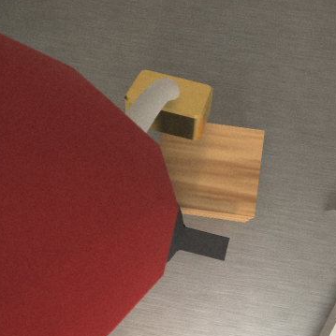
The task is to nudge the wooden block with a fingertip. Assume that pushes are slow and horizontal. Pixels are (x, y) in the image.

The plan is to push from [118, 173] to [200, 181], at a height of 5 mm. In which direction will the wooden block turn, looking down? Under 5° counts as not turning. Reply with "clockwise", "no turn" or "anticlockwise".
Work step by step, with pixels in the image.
In the image, it goes mostly right.
The center of mass is at [208, 175]. Projected to the push's height, it's at [209, 182].
The push's line passes through the center of mass.
Pushing right, through the center of mass, slides it with almost no turn.
Answer: no turn
